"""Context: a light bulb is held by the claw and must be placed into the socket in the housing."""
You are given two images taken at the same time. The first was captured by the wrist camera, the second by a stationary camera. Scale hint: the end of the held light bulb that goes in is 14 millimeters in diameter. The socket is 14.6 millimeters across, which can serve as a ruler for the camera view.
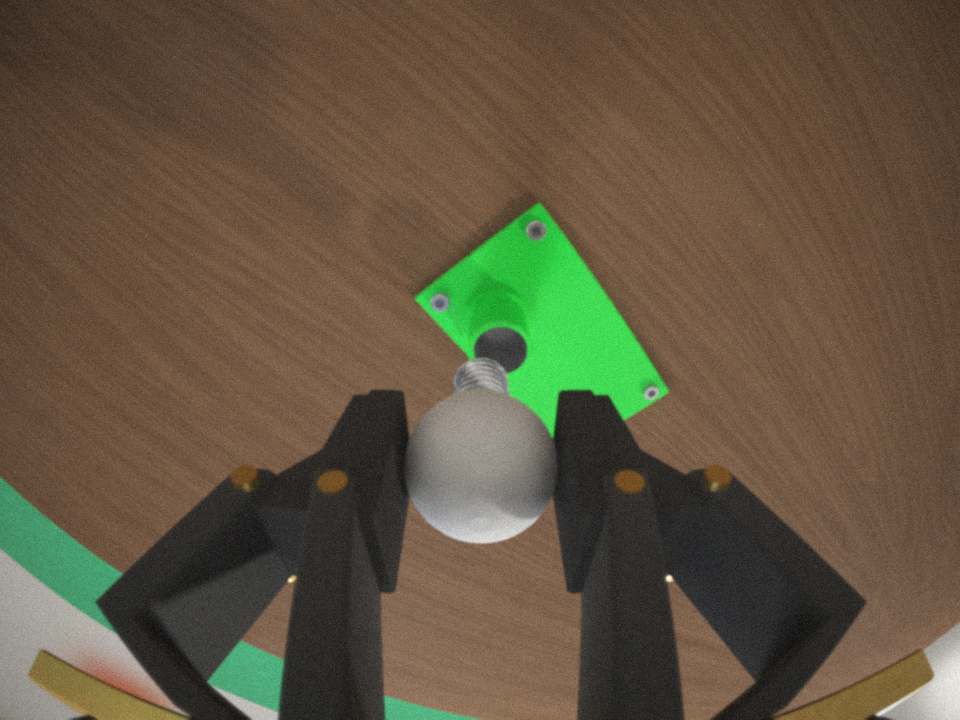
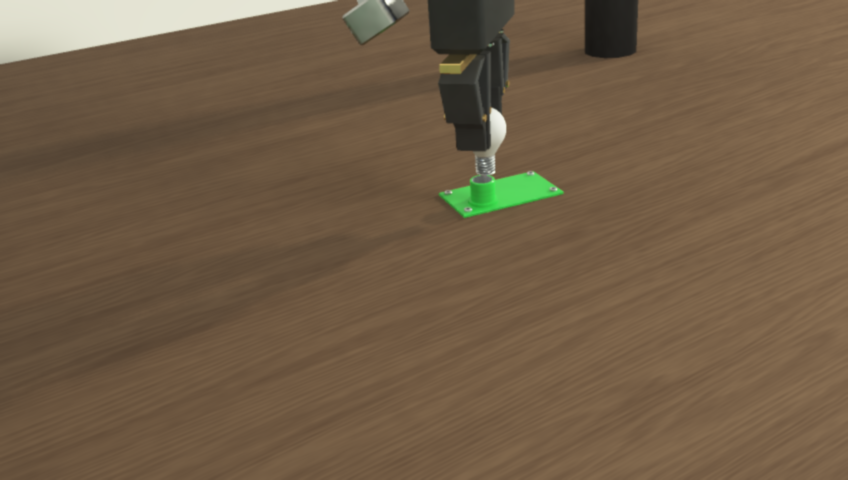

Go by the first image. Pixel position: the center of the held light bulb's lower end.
(481, 379)
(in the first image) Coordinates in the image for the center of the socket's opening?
(500, 351)
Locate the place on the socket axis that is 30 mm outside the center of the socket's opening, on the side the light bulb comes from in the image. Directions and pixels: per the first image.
(505, 421)
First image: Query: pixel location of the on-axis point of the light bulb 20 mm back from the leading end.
(481, 429)
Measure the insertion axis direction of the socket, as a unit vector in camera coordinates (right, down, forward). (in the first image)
[0.00, -0.51, 0.86]
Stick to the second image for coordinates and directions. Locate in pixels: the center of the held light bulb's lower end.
(485, 172)
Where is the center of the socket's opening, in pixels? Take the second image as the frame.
(482, 179)
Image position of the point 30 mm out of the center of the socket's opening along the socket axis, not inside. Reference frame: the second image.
(480, 139)
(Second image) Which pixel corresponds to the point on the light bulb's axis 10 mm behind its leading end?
(485, 158)
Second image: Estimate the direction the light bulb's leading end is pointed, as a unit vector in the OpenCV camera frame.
[0.07, 0.89, 0.45]
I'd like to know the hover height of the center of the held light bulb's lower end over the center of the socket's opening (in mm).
7.9
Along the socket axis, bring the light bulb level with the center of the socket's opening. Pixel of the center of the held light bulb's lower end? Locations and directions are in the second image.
(486, 182)
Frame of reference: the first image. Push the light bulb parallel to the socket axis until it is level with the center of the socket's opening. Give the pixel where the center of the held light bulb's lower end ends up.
(481, 364)
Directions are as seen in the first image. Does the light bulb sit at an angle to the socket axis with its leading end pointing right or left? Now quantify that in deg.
0°
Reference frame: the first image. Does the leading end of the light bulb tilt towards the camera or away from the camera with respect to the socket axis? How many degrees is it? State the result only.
0°
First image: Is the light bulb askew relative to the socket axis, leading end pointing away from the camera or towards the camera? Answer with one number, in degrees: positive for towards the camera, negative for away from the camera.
0
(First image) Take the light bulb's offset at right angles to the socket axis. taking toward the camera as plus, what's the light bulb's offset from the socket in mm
-3.7 mm
